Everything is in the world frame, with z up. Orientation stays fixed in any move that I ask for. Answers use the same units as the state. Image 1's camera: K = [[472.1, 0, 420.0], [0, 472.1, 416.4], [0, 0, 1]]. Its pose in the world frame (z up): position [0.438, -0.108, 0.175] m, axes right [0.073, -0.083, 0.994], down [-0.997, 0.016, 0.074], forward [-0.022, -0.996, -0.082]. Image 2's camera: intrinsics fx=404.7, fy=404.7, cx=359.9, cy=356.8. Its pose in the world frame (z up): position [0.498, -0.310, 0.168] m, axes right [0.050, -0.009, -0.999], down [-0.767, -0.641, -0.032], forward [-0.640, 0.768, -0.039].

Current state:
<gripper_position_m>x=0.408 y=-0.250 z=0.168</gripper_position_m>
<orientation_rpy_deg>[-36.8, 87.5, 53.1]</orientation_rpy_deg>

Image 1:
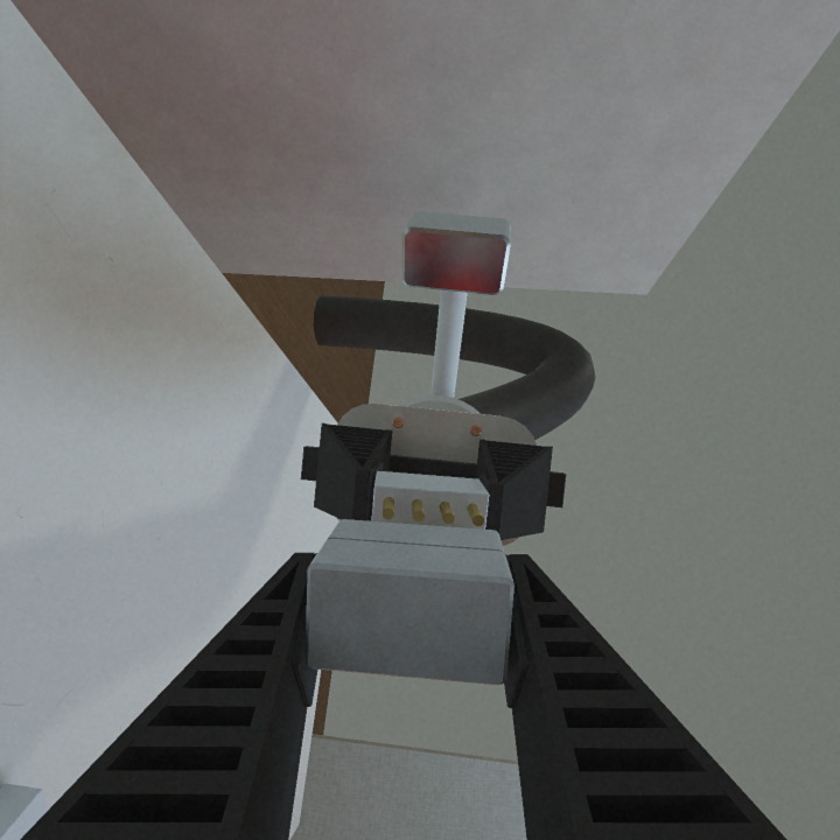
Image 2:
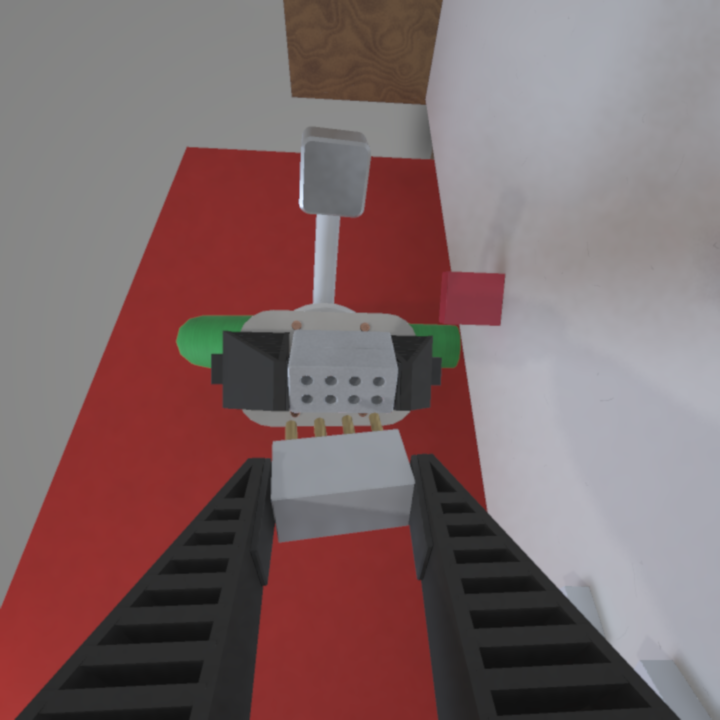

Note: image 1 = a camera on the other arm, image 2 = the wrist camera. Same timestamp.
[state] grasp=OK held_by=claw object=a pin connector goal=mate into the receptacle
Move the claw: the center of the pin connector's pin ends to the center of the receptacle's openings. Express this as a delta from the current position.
x=-0.003 y=0.020 z=-0.002
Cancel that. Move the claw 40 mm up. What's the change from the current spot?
x=0.000 y=0.000 z=0.040
